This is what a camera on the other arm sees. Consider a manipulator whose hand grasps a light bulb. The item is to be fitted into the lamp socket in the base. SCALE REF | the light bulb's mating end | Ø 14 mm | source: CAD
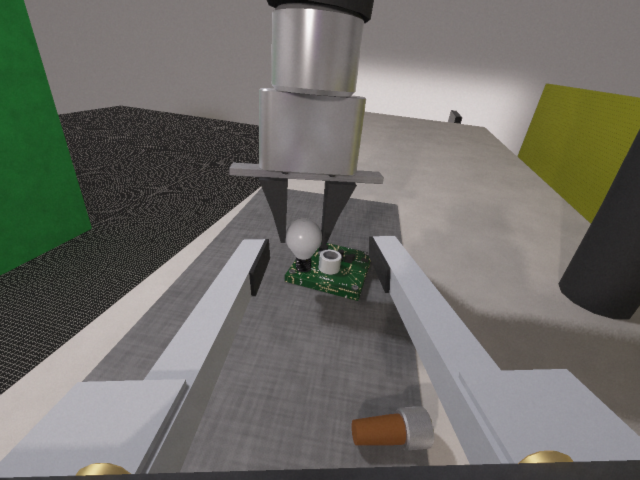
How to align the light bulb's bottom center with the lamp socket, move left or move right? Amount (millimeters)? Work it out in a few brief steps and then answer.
Bottom at (303, 268), lamp socket at (330, 255)
Gap along the axis ≈ 3.1 mm
Pushed straight in, it lands at (303, 271)
Its miss has a component of 25.6 px left
Scale that way ≈ 1.09 px/mm
Offset = 25.6 / 1.09 = 23.5 mm
So: 23.5 mm right
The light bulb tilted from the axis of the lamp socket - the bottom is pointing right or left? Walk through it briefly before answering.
Bottom at (303, 268)
30 mm back along its center line: (303, 238)
If it were straight, that would be at (305, 238)
The difference has a component of 1.9 px left
At about 1.21 px/mm, that's 1.9 / 1.21 = 1.6 mm
Its upper end leans asin(1.6 / 30) = 3° that way, so its bottom points right
So: Right
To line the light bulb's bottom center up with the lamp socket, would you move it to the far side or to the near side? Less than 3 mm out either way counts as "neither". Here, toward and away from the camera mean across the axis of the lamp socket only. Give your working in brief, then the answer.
Bottom at (303, 268), lamp socket at (330, 255)
Gap along the axis ≈ 3.1 mm
Pushed straight in, it lands at (303, 271)
Its miss has a component of 18.7 px to the near side
Scale that way ≈ 0.61 px/mm
Offset = 18.7 / 0.61 = 30.7 mm
So: Far side
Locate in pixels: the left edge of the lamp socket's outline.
(323, 254)
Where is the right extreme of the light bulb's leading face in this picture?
(311, 268)
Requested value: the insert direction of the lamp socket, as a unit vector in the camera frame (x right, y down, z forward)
[-0.09, 0.86, 0.50]
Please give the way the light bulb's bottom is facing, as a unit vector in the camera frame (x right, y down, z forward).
[-0.03, 0.86, 0.50]
